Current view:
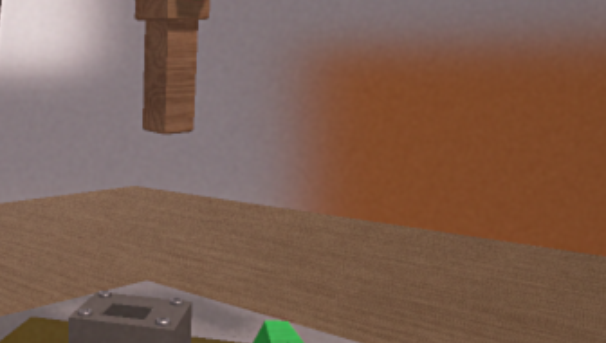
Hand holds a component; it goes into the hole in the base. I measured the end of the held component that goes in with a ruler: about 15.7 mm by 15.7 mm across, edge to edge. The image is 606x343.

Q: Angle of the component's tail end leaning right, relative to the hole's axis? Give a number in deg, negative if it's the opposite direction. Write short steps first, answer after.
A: Bottom at [167, 131]
50 mm back along its center line: [171, 12]
If it were straight, that would be at [170, 13]
The difference has a component of 1.3 px right
At about 2.41 px/mm, that's 1.3 / 2.41 = 0.5 mm
Its tail end leans asin(0.5 / 50) = 1° that way, so its bottom points left
=> 1
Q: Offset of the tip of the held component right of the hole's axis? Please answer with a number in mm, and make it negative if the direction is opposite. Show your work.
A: Bottom at [167, 131], hole at [127, 310]
Gap along the axis ≈ 73.6 mm
Pushed straight in, it lands at [164, 294]
Its miss has a component of 36.7 px right
Scale that way ≈ 2.32 px/mm
Offset = 36.7 / 2.32 = 15.8 mm
=> 15.8
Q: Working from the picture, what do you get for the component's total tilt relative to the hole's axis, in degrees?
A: 5°
